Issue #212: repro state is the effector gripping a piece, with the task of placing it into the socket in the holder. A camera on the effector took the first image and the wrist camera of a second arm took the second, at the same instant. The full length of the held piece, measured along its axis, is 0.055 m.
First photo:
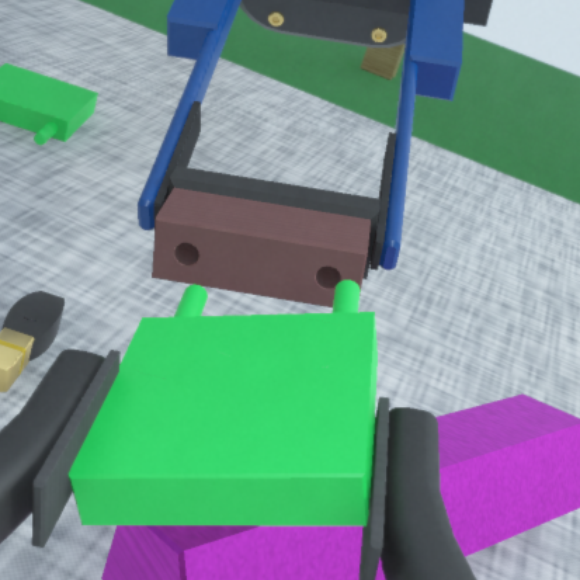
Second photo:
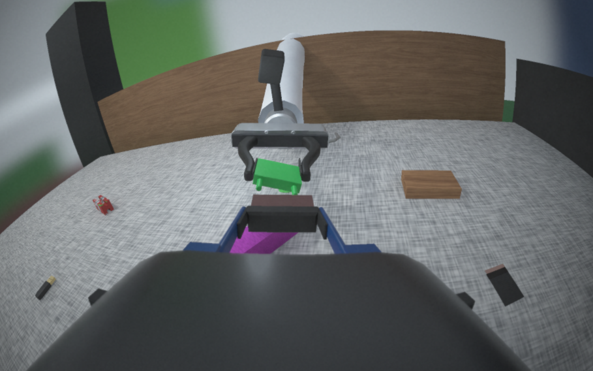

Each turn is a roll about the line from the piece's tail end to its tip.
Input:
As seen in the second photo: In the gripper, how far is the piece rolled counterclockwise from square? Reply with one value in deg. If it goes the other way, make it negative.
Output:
-12
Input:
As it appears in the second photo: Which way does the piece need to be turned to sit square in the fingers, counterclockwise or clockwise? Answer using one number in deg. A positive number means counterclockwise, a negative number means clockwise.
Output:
+12
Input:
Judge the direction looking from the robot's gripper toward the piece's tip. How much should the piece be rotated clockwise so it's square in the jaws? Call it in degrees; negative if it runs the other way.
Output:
+12
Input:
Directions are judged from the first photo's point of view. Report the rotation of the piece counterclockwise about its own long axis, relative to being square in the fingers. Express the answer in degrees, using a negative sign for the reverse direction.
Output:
+12
